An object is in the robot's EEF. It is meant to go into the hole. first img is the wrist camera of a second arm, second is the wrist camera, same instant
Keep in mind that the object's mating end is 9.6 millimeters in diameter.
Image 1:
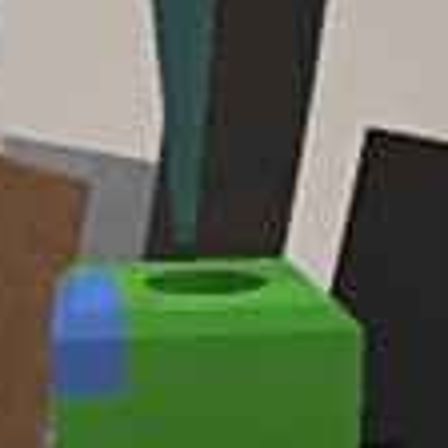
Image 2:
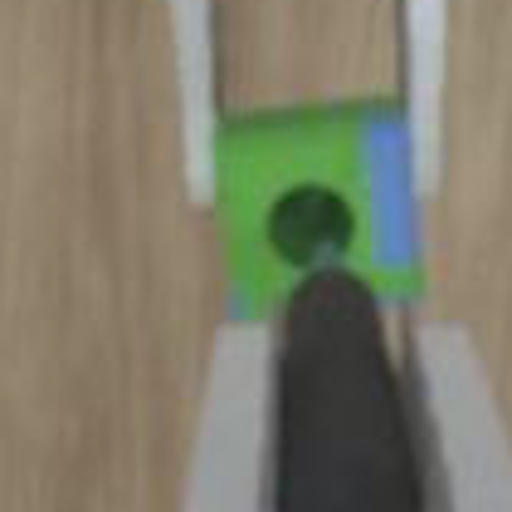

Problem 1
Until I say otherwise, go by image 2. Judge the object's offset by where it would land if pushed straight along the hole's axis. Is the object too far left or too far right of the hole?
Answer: right
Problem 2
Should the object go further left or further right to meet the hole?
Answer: left
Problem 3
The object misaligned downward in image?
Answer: Yes
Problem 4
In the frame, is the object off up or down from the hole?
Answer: down
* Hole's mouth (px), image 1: (205, 281)
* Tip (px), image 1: (185, 239)
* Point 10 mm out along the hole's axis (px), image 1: (204, 194)
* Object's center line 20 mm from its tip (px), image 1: (182, 64)
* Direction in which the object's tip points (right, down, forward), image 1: [0.02, 0.98, 0.17]
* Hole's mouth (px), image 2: (310, 227)
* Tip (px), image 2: (325, 244)
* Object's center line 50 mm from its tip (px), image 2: (333, 334)
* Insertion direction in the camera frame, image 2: [0.01, -0.08, 1.00]
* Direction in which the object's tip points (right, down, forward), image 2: [0.01, -0.08, 1.00]
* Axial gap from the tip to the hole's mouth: 0.5 cm
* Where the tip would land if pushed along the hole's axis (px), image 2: (325, 238)
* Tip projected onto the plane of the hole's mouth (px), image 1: (185, 279)
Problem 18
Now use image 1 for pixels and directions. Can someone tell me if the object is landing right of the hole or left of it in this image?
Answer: It's landing left of it.
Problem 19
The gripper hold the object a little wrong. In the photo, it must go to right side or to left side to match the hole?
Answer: Right side
